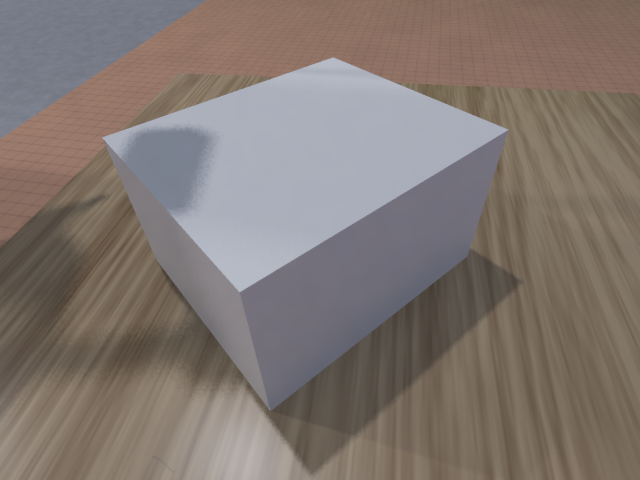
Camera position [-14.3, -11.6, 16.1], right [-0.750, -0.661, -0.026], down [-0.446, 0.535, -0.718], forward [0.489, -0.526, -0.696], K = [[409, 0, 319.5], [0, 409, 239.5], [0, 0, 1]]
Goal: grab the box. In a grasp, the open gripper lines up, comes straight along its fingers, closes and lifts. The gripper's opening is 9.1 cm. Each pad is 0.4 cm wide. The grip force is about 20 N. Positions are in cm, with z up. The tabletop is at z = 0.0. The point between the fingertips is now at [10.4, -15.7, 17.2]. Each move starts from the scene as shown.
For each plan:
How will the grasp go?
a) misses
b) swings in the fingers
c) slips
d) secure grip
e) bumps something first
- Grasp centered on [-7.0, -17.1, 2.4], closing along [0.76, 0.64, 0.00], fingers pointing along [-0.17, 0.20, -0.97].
c
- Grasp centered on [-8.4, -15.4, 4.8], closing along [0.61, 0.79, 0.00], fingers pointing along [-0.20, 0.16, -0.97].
c
